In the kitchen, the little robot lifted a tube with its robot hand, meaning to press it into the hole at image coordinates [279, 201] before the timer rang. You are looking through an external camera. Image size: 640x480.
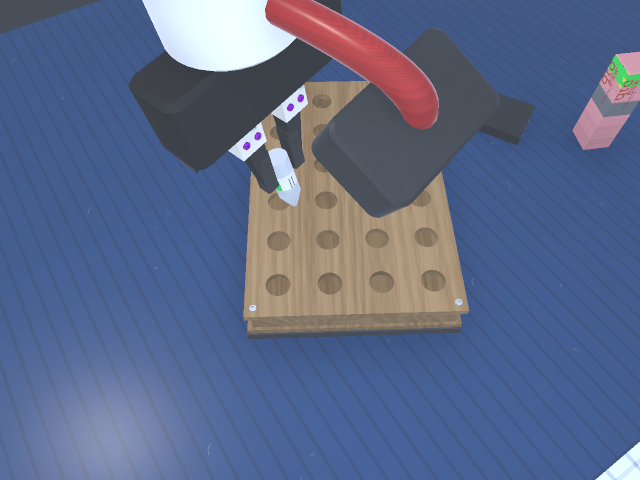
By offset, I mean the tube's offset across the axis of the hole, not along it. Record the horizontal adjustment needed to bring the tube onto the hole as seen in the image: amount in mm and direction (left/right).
9.9 mm left
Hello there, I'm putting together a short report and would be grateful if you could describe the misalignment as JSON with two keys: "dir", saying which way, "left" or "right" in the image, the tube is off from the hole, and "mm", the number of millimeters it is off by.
{"dir": "right", "mm": 9.9}
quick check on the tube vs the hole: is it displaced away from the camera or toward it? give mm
toward the camera, 12.2 mm
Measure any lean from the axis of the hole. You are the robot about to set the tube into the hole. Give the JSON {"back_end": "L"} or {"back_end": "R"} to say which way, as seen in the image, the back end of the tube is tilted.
{"back_end": "L"}
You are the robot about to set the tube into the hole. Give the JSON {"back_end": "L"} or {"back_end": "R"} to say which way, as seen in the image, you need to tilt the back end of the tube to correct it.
{"back_end": "R"}
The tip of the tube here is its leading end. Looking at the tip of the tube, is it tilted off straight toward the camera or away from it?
Toward
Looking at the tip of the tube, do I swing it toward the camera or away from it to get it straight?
Away
